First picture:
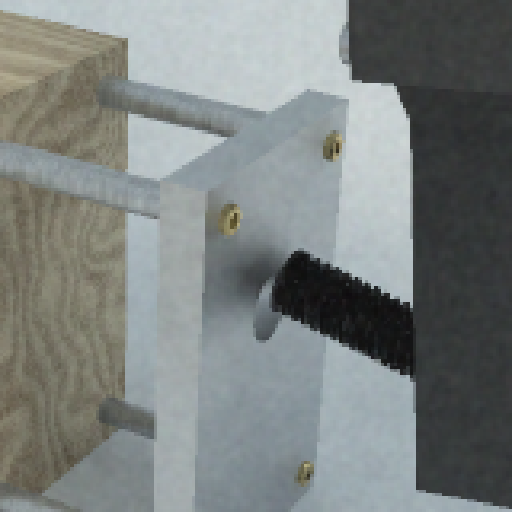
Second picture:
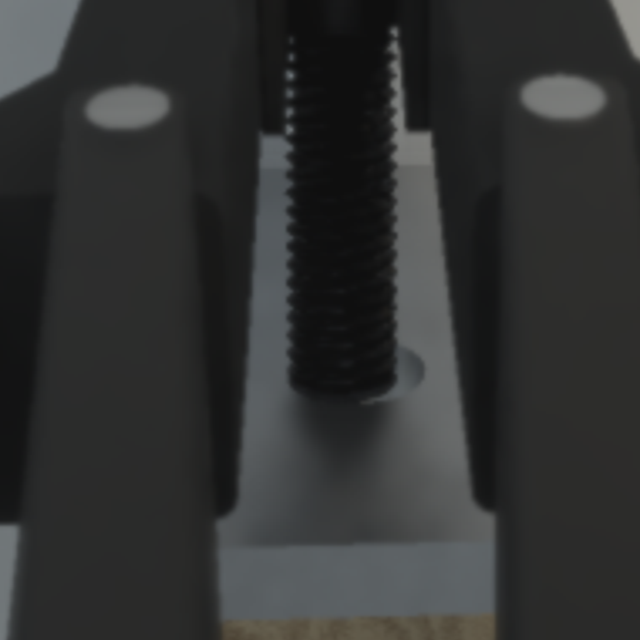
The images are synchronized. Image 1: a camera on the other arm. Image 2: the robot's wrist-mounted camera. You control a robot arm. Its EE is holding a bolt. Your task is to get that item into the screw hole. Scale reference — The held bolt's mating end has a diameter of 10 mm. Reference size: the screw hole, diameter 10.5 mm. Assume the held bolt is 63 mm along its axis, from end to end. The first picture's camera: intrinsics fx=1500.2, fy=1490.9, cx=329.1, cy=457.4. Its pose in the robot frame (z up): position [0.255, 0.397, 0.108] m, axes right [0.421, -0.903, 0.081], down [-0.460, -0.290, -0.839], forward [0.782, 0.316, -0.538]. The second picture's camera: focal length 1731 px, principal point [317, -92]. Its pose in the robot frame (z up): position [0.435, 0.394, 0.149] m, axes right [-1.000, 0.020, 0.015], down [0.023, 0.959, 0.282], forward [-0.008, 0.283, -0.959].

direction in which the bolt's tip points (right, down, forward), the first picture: [-0.86, -0.46, 0.22]
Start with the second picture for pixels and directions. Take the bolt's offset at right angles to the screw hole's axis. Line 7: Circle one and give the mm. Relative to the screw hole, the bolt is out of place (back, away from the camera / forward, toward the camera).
Forward, toward the camera, 4 mm
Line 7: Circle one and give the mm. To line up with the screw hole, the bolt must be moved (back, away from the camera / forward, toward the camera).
Back, away from the camera, 4 mm
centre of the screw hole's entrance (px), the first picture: [270, 307]
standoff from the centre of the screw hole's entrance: 1 mm
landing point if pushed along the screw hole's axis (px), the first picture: [279, 277]
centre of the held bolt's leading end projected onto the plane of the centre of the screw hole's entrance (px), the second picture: [342, 394]
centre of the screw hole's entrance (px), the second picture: [367, 369]
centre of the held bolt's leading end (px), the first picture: [286, 279]
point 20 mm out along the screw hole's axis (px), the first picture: [398, 344]
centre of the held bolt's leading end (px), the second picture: [342, 383]
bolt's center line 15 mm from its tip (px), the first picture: [377, 324]
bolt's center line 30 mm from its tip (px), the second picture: [340, 47]
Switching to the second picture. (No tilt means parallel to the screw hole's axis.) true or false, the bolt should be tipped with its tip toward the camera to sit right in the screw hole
false
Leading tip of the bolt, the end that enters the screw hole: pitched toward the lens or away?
Toward the lens
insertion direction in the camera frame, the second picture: [0.02, 0.96, 0.28]
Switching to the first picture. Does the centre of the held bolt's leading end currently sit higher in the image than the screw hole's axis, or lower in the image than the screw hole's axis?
higher
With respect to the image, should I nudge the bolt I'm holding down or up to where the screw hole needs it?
down
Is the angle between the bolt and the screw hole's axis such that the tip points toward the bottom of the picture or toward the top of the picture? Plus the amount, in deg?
up, 11°
